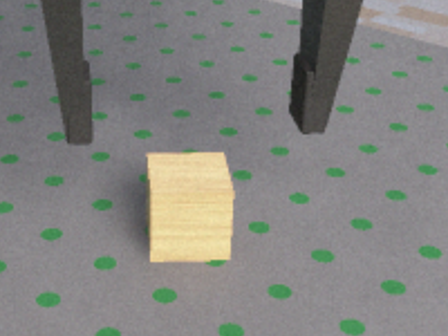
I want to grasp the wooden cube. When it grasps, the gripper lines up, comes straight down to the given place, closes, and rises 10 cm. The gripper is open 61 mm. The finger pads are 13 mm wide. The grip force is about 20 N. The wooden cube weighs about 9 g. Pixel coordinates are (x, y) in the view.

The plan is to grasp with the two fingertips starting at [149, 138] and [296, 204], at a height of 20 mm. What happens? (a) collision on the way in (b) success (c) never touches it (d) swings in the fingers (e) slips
e
